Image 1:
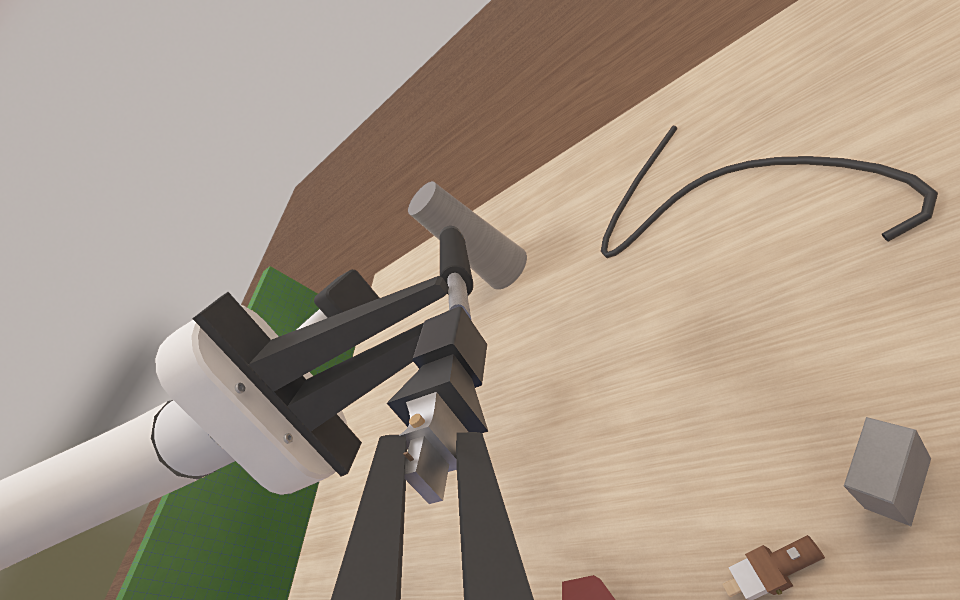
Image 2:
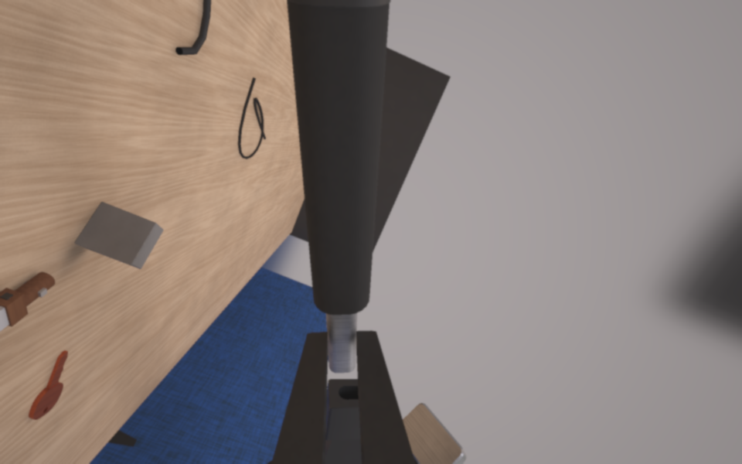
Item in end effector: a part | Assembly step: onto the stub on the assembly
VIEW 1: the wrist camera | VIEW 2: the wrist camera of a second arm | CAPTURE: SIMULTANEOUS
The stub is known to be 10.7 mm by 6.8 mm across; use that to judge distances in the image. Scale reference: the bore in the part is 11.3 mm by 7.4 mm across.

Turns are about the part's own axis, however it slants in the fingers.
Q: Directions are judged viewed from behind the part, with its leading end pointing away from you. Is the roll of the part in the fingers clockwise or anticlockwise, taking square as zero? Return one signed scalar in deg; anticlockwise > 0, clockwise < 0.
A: 32.3

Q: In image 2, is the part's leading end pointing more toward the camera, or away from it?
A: Toward

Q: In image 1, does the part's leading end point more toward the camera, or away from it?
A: Away

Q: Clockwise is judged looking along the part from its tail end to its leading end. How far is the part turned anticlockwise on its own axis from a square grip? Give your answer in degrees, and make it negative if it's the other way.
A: 32.3

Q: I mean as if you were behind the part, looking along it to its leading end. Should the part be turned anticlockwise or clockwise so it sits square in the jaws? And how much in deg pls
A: Clockwise, 32.3°
